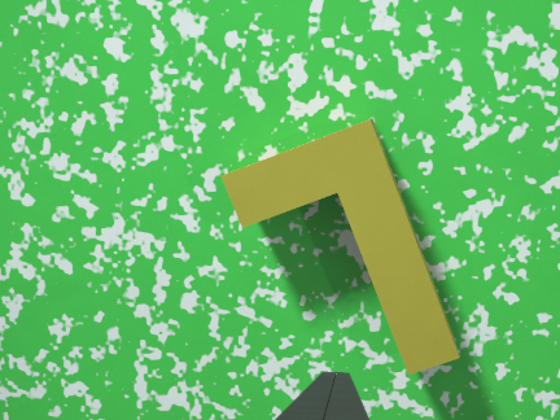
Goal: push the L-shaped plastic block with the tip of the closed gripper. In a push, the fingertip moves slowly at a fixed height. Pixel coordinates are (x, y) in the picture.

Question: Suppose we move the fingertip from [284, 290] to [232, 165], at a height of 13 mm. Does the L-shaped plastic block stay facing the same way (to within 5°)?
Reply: No
